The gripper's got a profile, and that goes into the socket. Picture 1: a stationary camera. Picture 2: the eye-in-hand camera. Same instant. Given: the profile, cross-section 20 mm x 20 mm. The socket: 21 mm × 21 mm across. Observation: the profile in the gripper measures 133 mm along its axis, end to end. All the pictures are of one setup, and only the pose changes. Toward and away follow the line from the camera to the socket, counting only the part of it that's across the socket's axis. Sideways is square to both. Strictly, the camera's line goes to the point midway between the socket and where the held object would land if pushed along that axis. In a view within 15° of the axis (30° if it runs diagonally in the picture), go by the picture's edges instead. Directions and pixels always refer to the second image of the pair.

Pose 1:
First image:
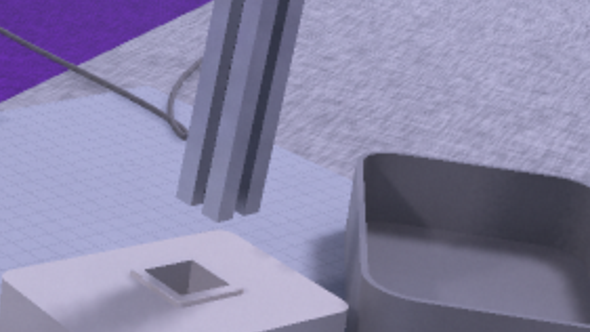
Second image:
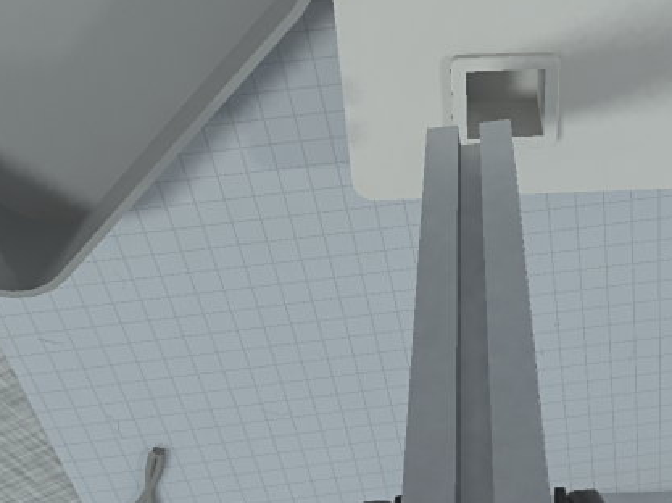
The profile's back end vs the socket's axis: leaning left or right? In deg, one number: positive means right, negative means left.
-1
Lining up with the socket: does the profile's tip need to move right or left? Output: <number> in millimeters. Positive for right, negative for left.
+9
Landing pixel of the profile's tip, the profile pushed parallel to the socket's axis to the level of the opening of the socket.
(470, 107)
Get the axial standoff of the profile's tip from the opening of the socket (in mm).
25 mm

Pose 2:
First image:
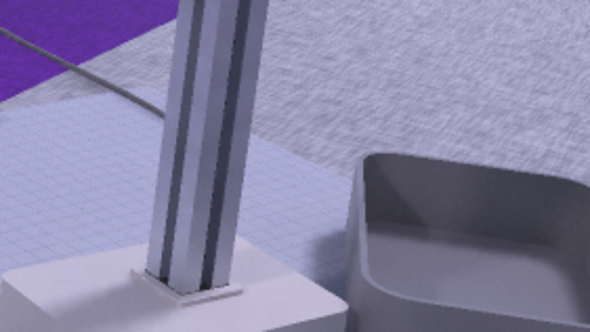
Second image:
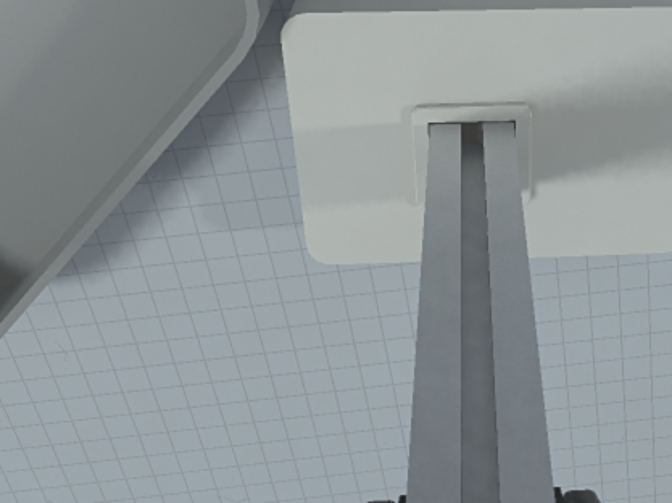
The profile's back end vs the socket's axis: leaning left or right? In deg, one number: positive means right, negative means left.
0
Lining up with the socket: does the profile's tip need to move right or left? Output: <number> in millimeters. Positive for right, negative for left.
0
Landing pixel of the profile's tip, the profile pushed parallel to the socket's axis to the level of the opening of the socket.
(472, 159)
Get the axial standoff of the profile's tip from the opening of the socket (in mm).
0 mm

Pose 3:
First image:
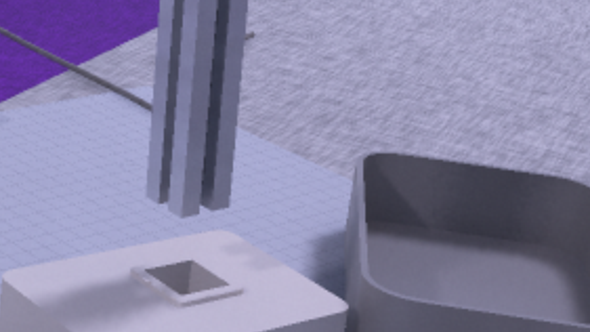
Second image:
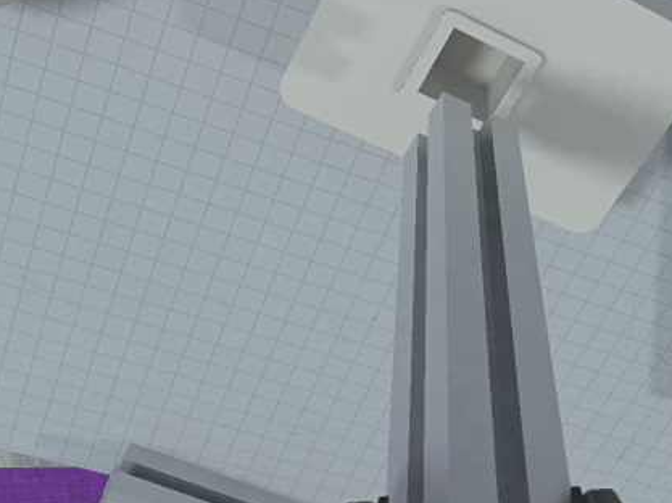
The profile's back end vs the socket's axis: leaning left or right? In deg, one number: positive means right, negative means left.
+2
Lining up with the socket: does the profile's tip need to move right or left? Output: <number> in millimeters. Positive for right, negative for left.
+2
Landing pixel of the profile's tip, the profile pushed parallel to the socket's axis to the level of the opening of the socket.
(461, 92)
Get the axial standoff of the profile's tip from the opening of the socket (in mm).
25 mm

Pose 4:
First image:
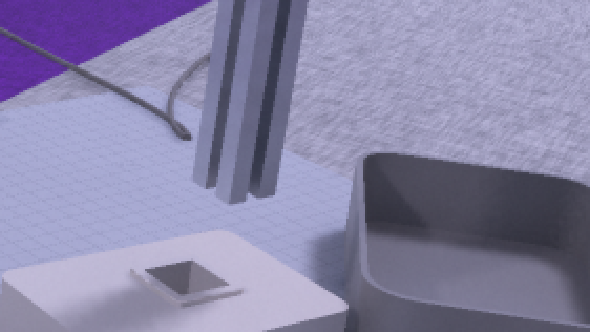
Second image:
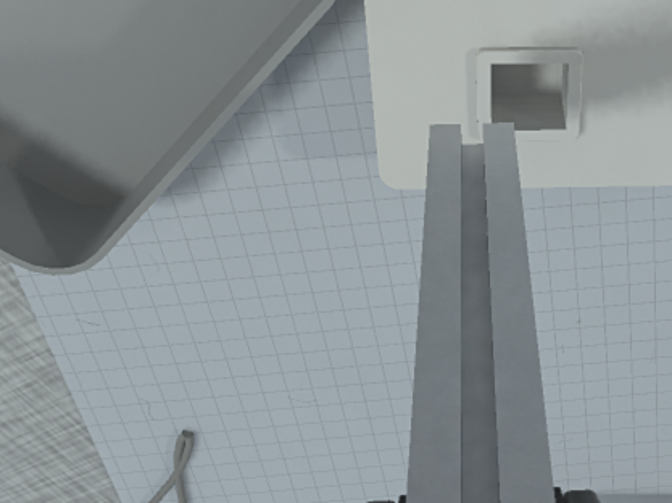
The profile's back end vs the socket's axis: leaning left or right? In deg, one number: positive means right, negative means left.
+2
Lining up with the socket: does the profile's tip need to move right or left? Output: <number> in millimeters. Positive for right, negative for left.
+15
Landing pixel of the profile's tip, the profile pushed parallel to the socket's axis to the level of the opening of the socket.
(474, 97)
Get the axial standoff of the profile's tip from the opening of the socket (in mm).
30 mm

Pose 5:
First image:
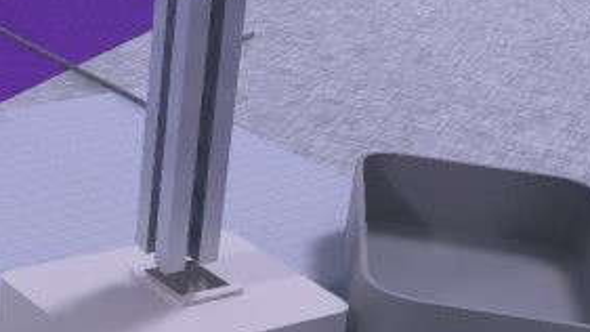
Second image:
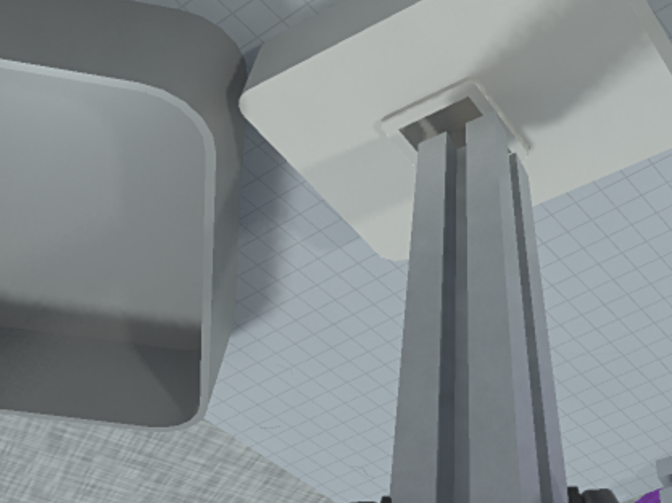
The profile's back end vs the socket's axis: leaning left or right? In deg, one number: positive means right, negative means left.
+3
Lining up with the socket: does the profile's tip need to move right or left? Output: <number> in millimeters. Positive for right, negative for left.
-5
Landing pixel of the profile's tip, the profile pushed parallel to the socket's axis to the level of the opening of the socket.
(476, 132)
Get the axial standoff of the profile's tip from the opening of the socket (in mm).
11 mm

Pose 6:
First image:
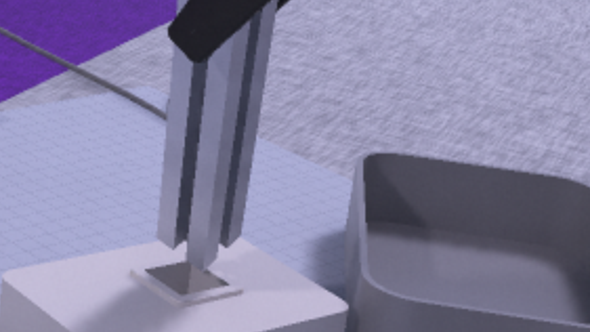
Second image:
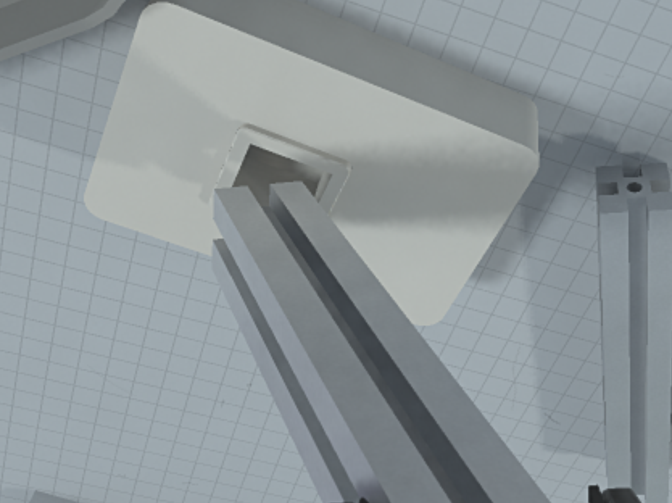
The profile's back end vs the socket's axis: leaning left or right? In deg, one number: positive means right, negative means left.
+22
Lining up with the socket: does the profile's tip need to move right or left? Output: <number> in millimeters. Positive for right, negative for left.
+2
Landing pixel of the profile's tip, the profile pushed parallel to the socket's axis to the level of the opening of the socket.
(271, 183)
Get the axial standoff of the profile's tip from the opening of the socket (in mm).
15 mm
